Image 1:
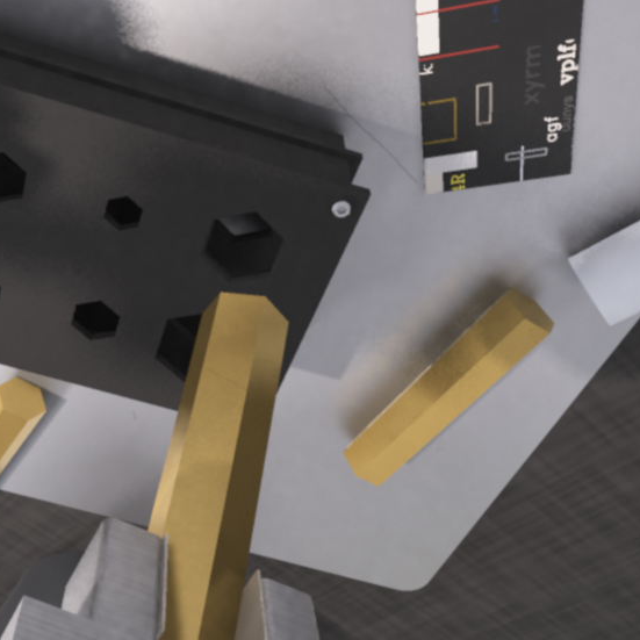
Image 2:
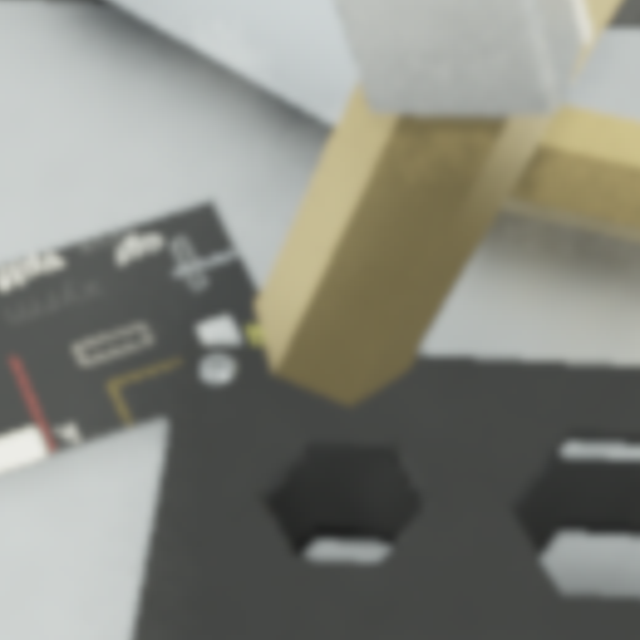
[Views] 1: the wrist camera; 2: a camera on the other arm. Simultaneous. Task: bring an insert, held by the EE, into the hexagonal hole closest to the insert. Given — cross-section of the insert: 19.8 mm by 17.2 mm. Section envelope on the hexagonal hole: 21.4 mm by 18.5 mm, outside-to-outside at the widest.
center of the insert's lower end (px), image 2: (332, 336)
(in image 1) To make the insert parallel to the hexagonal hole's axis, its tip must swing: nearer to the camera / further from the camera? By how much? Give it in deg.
further, 18°
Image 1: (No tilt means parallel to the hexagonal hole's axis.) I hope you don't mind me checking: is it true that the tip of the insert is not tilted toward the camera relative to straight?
No
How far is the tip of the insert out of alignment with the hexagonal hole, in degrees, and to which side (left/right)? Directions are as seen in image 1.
7 degrees, right
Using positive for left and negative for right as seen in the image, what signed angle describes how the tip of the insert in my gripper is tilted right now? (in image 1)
-7°
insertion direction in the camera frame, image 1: [0.09, -0.58, 0.81]
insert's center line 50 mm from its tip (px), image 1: (200, 527)
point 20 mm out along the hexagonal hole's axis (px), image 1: (240, 291)
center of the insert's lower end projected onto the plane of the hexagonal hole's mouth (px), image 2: (341, 487)
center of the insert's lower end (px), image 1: (245, 317)
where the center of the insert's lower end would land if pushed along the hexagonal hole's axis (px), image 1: (248, 248)
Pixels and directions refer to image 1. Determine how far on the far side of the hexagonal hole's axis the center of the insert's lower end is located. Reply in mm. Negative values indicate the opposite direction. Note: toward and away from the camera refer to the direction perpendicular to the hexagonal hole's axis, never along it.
-0.1
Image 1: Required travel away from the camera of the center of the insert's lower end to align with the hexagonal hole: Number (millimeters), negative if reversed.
+0.1
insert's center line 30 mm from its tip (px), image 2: (412, 180)
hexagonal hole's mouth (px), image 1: (243, 248)
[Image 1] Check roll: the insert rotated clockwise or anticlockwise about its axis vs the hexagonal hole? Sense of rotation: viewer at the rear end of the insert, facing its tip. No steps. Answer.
clockwise
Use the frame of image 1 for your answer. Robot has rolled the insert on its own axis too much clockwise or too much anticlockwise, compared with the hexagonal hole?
clockwise
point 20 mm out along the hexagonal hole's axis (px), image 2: (338, 400)
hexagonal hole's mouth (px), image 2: (343, 496)
